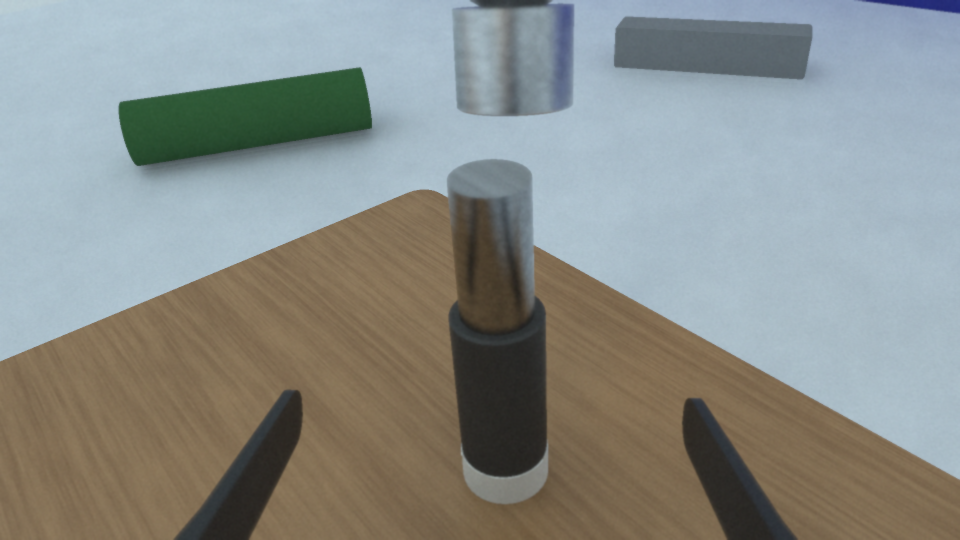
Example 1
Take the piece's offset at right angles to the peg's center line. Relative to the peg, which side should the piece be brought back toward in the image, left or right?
Left
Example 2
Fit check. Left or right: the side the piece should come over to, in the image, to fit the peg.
Left
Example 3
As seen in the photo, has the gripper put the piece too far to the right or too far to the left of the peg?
It has put it too far to the right.
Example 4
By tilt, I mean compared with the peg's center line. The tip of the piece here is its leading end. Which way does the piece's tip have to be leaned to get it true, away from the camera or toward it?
Away
